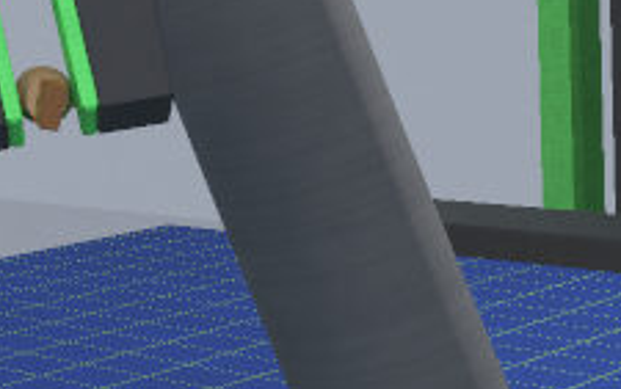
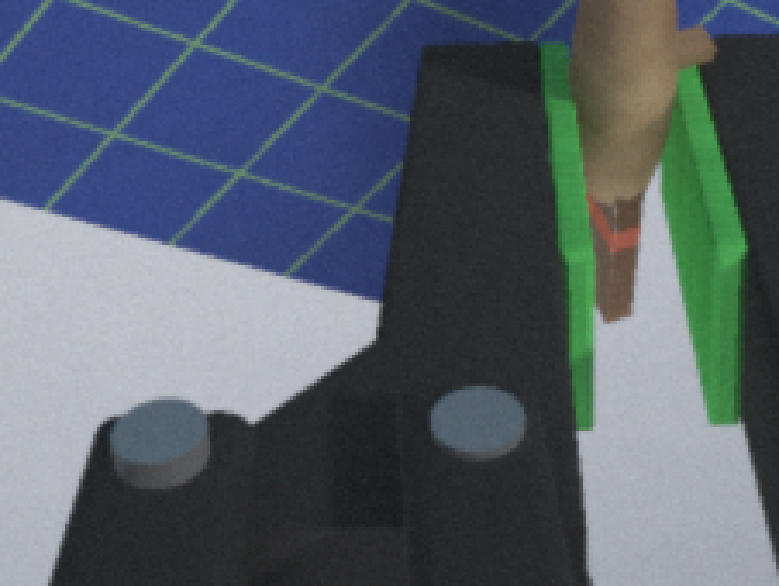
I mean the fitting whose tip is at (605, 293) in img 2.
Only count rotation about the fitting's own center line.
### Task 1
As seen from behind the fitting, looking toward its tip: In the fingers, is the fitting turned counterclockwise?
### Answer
yes

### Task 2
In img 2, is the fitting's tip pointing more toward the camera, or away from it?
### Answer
away

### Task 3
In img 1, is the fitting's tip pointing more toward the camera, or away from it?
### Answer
toward

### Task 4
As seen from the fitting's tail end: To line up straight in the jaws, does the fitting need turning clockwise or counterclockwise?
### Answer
clockwise

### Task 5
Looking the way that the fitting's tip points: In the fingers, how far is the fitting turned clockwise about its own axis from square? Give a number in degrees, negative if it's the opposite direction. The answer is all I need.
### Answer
-19
